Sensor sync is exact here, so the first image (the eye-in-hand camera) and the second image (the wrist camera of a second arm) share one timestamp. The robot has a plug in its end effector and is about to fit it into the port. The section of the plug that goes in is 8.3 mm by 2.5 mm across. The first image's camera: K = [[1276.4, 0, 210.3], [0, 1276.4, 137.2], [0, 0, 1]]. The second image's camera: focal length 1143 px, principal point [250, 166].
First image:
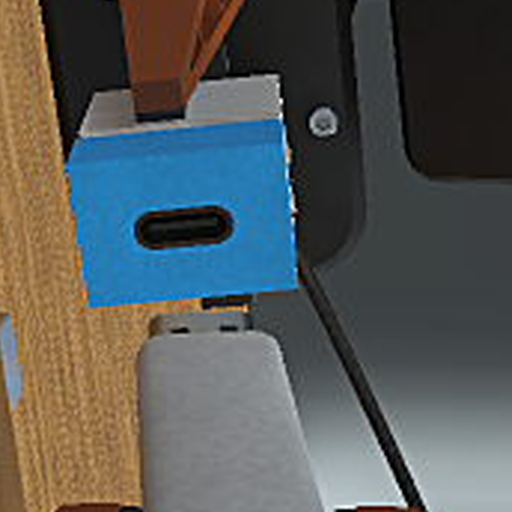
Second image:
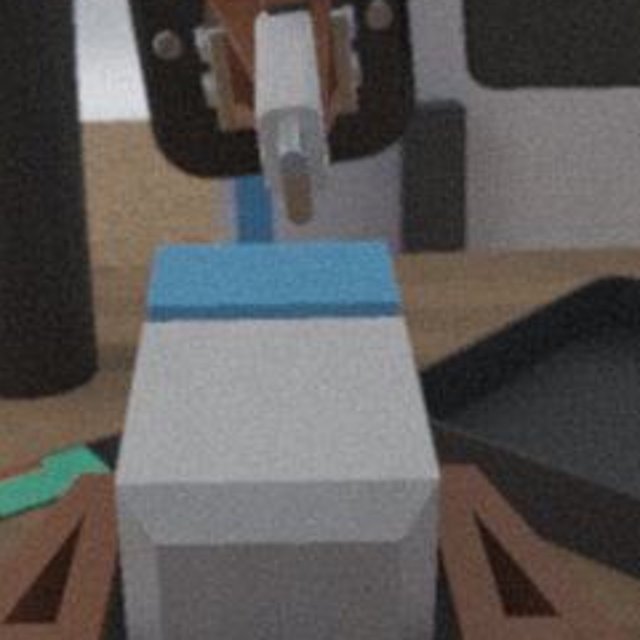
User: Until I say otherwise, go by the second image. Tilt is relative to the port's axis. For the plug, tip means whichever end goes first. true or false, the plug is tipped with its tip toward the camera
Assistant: false

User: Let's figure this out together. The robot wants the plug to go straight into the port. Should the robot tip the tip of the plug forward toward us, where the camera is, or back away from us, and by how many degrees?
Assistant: Forward toward us, 6 degrees.

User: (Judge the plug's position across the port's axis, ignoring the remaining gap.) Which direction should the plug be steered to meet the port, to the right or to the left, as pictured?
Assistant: It should be steered to the left.

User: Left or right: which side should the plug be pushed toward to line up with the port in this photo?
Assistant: left

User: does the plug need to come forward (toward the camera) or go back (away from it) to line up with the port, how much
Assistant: back, 2.9 mm
